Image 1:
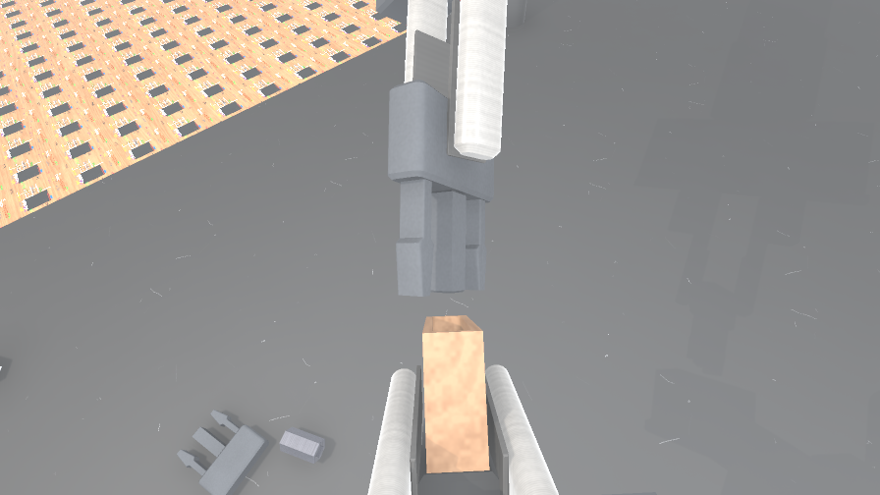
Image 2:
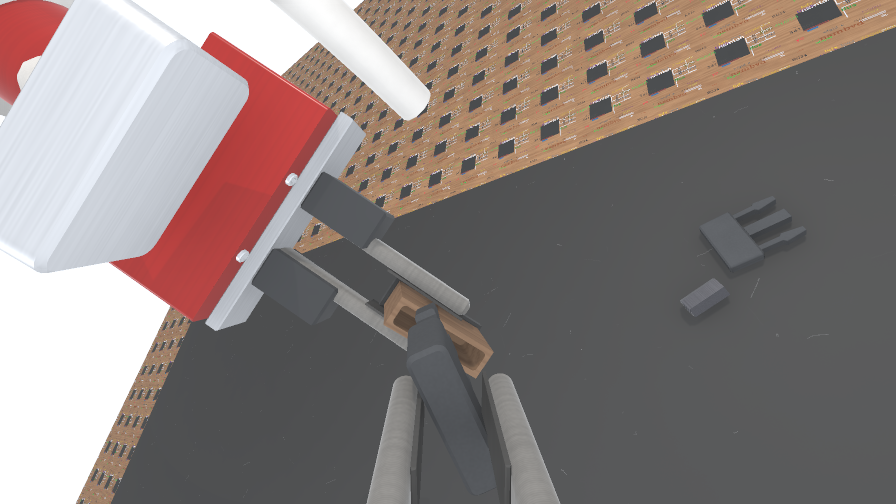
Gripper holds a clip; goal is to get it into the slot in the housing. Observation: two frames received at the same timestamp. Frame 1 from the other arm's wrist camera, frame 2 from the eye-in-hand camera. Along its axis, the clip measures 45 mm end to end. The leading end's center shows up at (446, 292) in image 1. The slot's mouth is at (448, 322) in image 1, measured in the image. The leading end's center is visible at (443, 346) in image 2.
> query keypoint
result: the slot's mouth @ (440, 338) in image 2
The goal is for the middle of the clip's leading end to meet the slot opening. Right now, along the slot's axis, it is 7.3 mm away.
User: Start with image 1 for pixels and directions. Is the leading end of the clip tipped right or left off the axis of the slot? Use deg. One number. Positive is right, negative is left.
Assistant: -3
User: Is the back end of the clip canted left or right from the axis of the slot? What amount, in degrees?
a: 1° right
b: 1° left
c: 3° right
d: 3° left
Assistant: c
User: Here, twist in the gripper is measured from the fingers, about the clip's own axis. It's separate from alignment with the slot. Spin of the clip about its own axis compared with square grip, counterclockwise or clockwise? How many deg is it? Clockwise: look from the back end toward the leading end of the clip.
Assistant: Counterclockwise, 23°
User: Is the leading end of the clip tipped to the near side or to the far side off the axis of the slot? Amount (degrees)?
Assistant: Far side, 3°
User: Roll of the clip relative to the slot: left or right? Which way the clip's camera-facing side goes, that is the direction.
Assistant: Left
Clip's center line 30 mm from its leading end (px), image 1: (448, 170)
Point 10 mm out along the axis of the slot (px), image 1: (447, 280)
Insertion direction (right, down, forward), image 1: [0.04, 0.99, -0.10]
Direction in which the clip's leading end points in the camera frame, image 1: [-0.01, 1.00, -0.05]
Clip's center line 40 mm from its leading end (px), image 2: (456, 413)
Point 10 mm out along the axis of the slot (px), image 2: (444, 349)
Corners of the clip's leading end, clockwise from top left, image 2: (415, 310), (434, 301), (470, 380), (452, 388)
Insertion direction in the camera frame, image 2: [-0.15, -0.14, 0.98]
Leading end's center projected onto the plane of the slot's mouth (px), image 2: (440, 338)
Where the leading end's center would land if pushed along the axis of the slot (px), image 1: (447, 322)
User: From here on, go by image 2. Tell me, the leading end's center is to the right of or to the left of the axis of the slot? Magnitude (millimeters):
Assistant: Right, 0.2 mm
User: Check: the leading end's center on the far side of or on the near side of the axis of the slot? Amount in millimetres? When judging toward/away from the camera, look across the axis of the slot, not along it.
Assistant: Near side, 0.1 mm
